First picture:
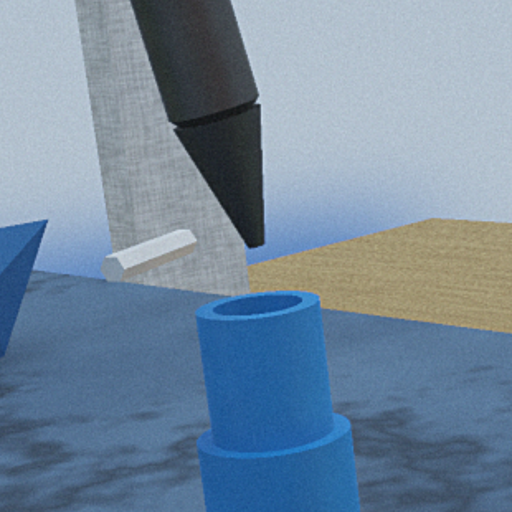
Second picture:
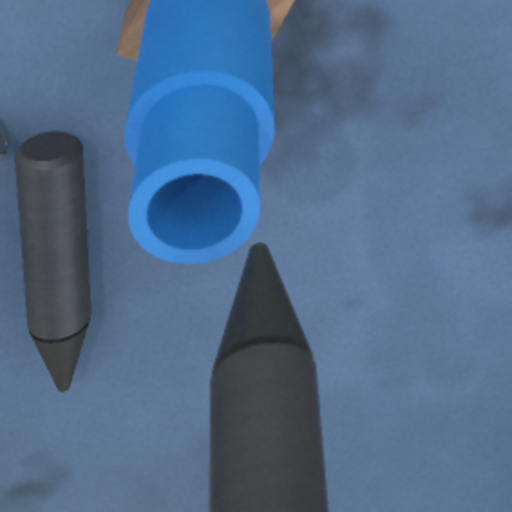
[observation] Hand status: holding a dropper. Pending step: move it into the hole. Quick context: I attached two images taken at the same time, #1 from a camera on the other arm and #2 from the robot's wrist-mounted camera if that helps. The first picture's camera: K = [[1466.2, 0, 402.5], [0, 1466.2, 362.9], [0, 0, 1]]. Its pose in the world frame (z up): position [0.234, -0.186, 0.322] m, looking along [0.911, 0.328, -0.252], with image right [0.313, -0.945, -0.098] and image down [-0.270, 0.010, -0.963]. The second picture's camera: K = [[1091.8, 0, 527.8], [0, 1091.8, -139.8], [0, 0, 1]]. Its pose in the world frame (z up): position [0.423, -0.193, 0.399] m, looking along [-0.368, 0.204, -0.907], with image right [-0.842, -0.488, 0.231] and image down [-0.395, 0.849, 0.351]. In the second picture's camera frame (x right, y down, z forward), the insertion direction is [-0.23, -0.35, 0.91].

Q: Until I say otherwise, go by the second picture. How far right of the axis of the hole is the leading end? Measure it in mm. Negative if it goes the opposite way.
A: +7.3

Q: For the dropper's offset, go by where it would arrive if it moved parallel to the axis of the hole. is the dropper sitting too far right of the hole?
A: yes

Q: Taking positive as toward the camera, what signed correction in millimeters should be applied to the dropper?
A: -1.0 mm

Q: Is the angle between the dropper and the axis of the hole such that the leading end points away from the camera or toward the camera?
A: Toward

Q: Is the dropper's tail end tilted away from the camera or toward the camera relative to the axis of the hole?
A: Away

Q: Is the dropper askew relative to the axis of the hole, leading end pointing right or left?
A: Left

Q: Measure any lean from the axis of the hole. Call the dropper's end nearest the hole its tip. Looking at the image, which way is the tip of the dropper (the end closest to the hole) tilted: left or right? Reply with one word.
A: left
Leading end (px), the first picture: (256,245)
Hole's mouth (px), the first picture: (257,304)
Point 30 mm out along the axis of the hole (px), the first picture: (225,52)
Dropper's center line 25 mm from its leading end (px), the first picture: (190,31)
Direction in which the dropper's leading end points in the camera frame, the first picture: [0.26, 0.92, 0.29]
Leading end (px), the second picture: (258,248)
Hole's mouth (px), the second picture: (194,212)
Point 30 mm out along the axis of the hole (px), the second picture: (180,416)
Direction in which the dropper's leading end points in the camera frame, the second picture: [-0.24, -0.51, 0.83]
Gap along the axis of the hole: 8.4 mm
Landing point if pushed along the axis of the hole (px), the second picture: (258,202)
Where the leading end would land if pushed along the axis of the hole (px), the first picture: (265,316)
